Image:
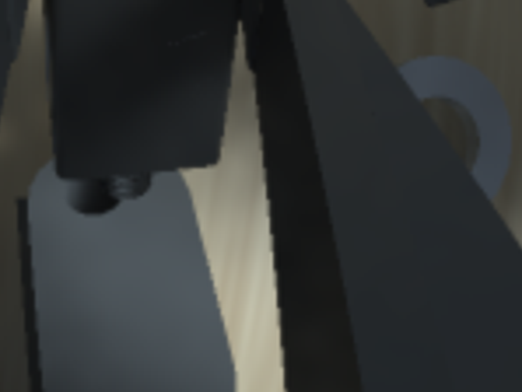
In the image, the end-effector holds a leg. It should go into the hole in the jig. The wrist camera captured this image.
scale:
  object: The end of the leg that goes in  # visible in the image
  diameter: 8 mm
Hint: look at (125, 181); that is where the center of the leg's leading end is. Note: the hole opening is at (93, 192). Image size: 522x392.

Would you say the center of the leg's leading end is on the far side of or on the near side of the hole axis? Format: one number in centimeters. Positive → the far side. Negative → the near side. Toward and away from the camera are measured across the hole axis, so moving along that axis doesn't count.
+0.1

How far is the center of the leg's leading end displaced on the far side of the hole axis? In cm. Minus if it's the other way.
+0.1
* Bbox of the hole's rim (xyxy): [63, 170, 122, 215]
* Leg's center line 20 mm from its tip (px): (129, 89)
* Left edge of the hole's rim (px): (63, 191)
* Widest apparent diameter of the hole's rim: 59 px
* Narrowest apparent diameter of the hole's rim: 45 px
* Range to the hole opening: 12.5 cm
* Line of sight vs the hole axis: 38°
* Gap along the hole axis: 0.2 cm
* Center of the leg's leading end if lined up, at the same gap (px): (93, 186)
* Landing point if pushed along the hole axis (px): (125, 187)
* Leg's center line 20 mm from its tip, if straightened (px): (129, 89)
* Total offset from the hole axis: 0.5 cm
